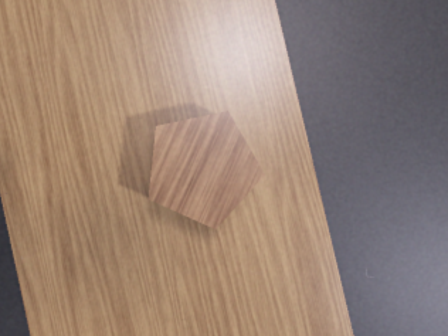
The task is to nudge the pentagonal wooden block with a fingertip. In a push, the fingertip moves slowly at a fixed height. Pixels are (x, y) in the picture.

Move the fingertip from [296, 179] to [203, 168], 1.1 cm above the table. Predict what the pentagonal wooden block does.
It slides along with almost no turn.
